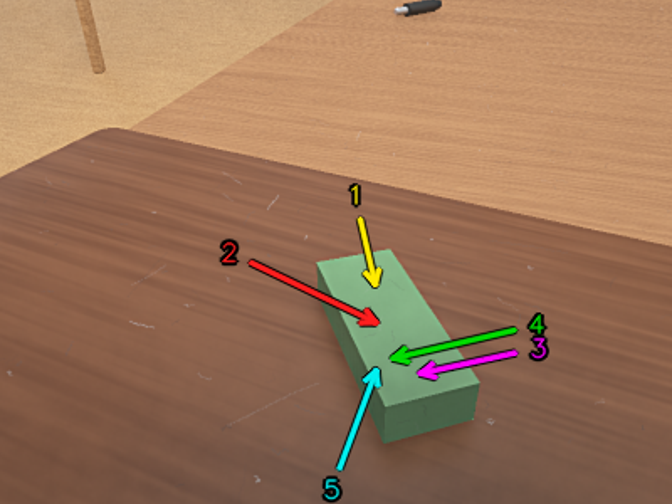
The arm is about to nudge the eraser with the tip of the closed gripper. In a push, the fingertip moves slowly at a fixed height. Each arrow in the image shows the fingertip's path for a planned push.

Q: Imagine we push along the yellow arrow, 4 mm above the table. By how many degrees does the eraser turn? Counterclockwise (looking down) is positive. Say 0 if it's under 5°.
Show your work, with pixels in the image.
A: The push goes from (360, 219) to (375, 284).
In the image, it goes mostly down.
The center of mass is at (387, 333). Projected to the push's height, it's at (387, 338).
The push's line passes through the center of mass.
Pushing down, through the center of mass, slides it with almost no turn.
Answer: 0
